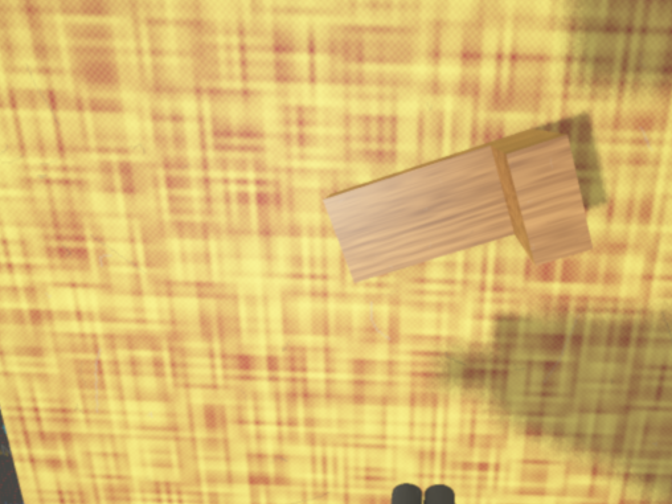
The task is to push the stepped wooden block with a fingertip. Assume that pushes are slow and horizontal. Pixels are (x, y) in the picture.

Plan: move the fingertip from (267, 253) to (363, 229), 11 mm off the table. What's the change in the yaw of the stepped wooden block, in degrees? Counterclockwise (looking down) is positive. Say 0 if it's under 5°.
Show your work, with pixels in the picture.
In the picture, it goes mostly right.
The center of mass is at (475, 201).
The push's line passes through the center of mass.
Pushing right, through the center of mass, slides it with almost no turn.
Answer: 0
